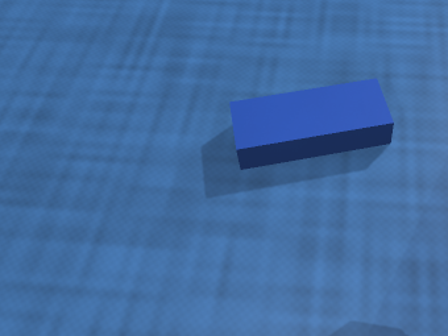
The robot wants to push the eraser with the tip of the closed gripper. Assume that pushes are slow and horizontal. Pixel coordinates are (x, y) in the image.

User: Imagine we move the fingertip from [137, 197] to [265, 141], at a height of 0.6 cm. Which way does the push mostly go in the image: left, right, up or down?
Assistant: right

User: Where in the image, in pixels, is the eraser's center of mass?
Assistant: [310, 123]

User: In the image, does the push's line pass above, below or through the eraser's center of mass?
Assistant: Through it

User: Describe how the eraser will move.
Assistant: It slides along with almost no turn.
